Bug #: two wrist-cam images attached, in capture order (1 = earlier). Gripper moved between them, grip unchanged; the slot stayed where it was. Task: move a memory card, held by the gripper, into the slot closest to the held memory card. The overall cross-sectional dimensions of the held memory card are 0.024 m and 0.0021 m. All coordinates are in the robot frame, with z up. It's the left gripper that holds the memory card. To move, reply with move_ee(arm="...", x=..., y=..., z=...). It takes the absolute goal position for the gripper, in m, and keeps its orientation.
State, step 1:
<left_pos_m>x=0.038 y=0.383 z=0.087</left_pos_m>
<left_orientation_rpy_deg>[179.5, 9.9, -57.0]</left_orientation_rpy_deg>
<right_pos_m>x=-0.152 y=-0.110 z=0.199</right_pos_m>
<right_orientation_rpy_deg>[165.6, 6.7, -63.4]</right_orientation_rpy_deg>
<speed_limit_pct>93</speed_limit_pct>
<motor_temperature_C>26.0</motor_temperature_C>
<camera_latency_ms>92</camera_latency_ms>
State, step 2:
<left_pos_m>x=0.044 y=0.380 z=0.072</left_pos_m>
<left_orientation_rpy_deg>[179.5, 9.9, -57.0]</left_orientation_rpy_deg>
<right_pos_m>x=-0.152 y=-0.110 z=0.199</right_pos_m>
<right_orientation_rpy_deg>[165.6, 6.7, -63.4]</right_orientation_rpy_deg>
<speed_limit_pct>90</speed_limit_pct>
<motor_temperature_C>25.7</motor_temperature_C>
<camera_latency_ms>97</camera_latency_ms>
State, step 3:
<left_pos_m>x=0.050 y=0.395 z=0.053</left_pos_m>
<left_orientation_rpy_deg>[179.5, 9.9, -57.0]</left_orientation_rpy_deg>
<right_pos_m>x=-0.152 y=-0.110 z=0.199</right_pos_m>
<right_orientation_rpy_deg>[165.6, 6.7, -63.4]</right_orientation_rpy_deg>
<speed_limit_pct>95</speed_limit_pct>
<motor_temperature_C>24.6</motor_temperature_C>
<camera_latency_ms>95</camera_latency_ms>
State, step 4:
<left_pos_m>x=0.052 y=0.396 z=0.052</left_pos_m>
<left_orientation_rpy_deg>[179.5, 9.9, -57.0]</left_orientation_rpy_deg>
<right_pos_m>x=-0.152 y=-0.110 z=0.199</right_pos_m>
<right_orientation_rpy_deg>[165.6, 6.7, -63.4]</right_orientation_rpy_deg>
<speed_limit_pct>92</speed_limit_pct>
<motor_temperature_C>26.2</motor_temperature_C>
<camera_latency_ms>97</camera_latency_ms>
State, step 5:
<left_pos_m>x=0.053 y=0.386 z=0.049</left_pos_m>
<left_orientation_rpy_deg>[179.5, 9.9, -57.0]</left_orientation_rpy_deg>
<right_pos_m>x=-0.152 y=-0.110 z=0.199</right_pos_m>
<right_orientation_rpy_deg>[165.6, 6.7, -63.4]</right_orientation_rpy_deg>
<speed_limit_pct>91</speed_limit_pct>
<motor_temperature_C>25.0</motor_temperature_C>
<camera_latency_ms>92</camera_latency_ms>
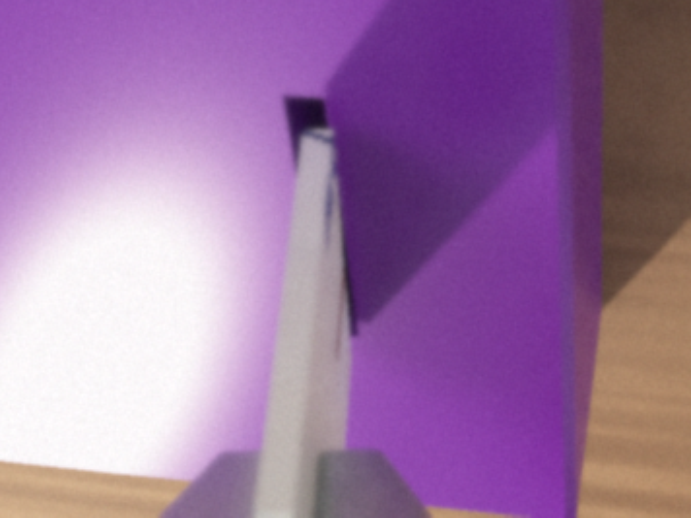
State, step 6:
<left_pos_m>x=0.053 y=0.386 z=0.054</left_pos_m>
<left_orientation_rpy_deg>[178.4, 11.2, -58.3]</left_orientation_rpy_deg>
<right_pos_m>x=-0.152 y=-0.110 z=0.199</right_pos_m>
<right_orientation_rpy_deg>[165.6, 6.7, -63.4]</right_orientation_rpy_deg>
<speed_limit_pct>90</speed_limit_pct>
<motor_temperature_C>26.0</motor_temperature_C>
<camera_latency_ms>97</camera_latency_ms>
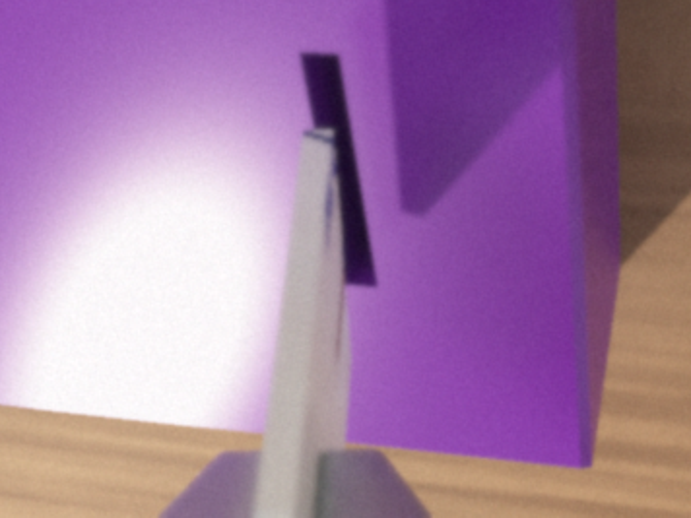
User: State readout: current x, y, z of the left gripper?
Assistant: x=0.053 y=0.386 z=0.054
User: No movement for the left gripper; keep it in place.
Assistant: move_ee(arm="left", x=0.053, y=0.386, z=0.054)
